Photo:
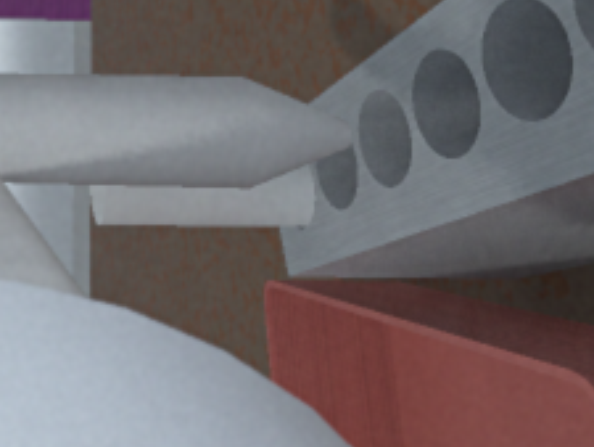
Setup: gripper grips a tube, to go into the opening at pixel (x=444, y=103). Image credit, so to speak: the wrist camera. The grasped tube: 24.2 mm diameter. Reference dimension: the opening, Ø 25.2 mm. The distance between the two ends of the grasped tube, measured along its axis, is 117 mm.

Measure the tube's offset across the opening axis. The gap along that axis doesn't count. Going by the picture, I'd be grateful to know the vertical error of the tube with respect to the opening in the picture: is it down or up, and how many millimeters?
Down, 7.0 mm
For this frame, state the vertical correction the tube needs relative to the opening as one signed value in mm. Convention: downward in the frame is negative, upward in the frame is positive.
+7.0 mm
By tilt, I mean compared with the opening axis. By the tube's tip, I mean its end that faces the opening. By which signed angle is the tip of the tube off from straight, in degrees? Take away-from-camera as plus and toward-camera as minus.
-1.7°
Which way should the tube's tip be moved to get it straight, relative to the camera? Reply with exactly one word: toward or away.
away
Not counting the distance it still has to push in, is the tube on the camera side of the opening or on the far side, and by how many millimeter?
On the camera side, 9.2 mm.
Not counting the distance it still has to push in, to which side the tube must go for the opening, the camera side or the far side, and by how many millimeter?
To the far side, 9.2 mm.
